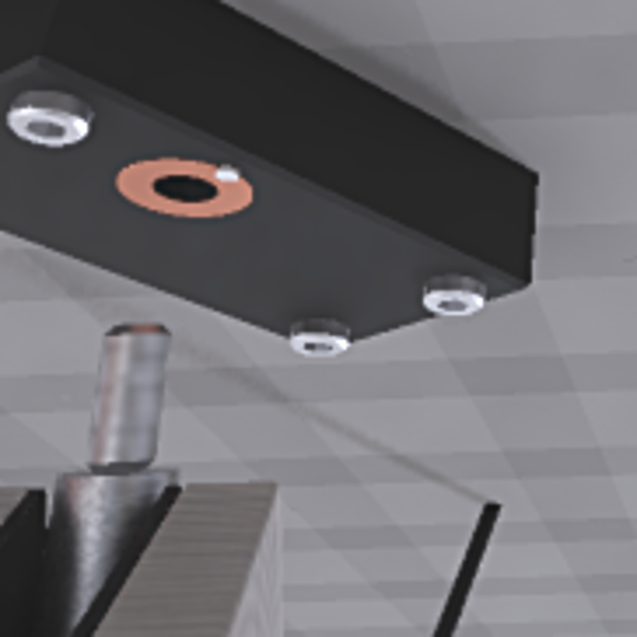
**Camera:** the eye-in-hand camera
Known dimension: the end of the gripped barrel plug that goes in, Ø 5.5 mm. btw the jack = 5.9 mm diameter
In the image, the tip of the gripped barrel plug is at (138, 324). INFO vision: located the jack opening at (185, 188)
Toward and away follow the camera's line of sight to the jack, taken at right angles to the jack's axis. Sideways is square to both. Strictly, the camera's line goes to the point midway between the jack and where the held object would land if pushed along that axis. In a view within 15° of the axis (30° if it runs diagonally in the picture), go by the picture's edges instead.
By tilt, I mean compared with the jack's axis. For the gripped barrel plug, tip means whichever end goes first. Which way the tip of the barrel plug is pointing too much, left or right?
It points too much to the left.
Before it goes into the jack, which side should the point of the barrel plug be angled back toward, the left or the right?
It should be angled back toward the right.
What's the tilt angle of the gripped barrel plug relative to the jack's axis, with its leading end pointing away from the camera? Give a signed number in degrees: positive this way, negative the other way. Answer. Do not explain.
-17
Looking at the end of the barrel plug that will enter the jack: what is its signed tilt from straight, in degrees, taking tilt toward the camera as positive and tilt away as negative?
17°
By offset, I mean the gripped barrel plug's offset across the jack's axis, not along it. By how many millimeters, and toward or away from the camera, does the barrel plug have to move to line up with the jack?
2 mm toward the camera.
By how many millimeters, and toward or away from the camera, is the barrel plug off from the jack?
2 mm away from the camera.
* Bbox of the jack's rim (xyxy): [151, 174, 219, 202]
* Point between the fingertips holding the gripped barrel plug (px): (110, 630)
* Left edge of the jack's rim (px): (151, 183)
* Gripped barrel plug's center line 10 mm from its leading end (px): (121, 457)
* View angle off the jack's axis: 67°
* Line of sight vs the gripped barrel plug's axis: 89°
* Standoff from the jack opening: 11 mm
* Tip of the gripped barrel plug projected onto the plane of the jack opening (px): (172, 194)
